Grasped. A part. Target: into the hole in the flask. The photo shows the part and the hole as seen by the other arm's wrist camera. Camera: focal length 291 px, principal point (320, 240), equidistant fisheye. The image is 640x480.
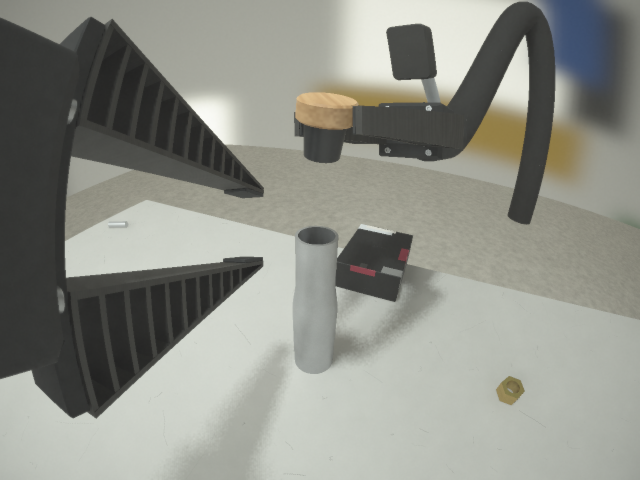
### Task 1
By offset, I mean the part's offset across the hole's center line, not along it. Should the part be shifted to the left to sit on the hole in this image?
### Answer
Yes

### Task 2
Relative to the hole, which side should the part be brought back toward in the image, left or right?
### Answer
Left

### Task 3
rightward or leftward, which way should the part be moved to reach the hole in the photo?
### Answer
leftward

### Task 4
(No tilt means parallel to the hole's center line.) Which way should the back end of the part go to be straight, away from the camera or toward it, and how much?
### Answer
Away from the camera, 11 degrees.

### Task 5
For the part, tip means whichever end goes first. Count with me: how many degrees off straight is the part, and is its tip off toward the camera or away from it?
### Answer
11 degrees, away from the camera.

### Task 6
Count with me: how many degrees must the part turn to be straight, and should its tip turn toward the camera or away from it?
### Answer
11 degrees, toward the camera.

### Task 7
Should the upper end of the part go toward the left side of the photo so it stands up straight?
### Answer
Yes

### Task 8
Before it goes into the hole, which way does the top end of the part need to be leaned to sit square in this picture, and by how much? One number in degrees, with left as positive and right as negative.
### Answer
4°

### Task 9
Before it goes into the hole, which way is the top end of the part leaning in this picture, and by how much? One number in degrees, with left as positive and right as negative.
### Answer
-4°
